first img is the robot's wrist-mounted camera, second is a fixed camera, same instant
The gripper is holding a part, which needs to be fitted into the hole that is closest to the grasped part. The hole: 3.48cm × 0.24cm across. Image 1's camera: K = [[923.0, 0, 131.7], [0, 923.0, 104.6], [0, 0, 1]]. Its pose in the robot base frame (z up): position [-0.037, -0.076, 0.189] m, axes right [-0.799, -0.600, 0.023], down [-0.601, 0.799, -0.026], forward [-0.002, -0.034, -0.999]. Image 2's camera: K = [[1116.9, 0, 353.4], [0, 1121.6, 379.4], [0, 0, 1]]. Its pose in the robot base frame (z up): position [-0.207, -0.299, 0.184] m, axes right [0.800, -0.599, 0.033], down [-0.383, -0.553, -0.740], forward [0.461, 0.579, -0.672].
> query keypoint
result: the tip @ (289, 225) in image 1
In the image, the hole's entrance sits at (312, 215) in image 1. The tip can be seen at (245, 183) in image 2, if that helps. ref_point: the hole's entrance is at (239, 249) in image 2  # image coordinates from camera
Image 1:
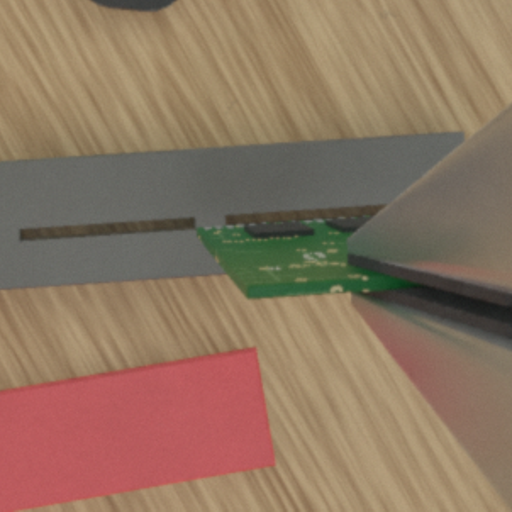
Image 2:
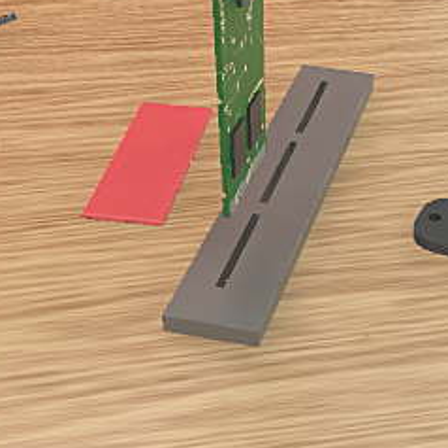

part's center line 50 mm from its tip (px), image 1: (365, 266)
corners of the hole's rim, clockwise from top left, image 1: (224, 215), (399, 203), (399, 215), (225, 227)
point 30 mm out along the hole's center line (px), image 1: (352, 232)
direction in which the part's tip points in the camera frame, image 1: [-0.02, 0.03, 1.00]
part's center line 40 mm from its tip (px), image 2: (240, 40)
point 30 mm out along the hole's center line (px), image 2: (234, 151)
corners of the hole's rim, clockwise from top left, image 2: (252, 213), (261, 214), (223, 288), (214, 286)
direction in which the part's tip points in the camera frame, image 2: [-0.04, 0.74, 0.67]
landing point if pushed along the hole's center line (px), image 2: (247, 233)
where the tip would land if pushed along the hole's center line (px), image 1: (274, 217)

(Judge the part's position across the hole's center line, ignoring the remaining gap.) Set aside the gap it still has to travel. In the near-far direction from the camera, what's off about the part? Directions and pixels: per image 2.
It's too far from the camera.

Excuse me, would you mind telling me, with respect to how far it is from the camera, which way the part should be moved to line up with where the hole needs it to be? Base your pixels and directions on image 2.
Nearer the camera

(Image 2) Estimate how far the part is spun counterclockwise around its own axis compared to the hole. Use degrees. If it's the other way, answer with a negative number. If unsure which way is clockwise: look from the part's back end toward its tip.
0

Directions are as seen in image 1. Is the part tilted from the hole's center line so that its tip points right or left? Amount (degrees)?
0°
